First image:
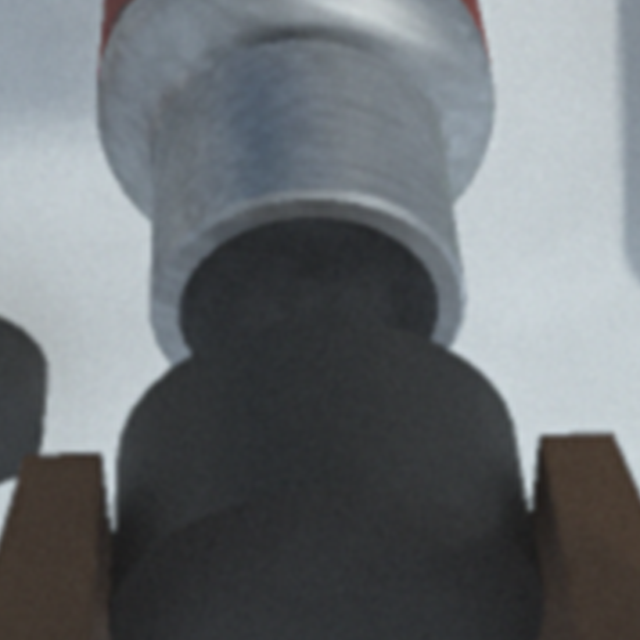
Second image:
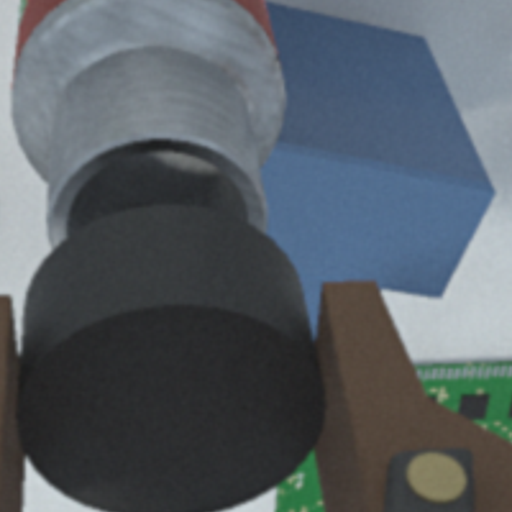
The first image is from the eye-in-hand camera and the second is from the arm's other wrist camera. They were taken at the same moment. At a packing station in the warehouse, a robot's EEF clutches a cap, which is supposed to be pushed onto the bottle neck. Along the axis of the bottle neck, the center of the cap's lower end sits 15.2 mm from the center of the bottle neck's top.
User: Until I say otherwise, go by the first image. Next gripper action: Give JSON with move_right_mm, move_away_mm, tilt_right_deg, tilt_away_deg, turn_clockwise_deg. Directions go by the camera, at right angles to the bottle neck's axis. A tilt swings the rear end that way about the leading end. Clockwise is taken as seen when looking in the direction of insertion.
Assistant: {"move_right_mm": 0.0, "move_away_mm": 0.0, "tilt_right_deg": 0, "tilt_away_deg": 0, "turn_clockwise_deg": 0}
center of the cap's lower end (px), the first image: [317, 459]
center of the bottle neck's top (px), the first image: [309, 315]
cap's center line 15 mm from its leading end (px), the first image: [328, 628]
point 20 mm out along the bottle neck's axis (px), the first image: [320, 510]
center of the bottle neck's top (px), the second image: [158, 227]
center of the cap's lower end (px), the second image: [164, 315]
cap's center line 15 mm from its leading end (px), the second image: [172, 420]
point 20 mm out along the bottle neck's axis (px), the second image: [167, 346]
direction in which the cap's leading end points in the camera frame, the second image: [-0.08, -0.60, 0.80]
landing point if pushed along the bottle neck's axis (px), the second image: [158, 227]
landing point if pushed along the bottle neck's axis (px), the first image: [309, 315]

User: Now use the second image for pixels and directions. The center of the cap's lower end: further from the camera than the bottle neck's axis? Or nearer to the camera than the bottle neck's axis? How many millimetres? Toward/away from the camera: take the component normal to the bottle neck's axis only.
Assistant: 0 mm
